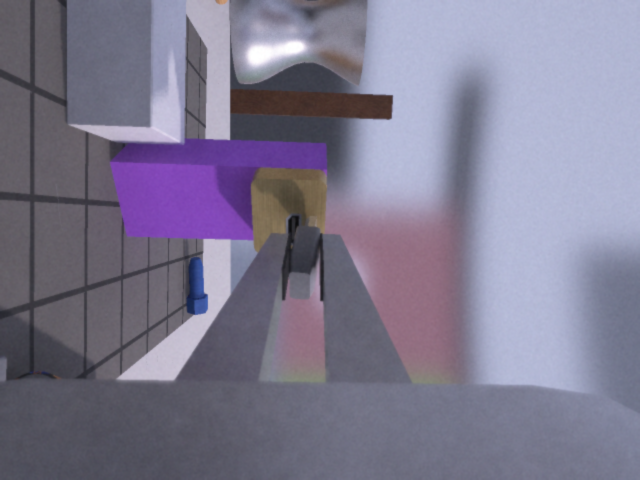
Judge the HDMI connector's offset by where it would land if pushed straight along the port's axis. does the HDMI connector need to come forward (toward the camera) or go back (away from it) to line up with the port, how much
back, 3 mm

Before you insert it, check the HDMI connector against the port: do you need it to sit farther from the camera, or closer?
Farther

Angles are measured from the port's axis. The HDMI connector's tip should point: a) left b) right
a

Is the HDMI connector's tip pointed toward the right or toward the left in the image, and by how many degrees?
Toward the right, 6°

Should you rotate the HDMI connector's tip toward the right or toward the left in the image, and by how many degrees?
Toward the left, 6°

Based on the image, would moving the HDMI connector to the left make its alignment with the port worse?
No

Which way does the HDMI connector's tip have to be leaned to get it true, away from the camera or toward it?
Away

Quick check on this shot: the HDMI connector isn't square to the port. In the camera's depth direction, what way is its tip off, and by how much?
Toward the camera, 5°

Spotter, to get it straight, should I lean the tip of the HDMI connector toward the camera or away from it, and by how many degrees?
Away from the camera, 5°
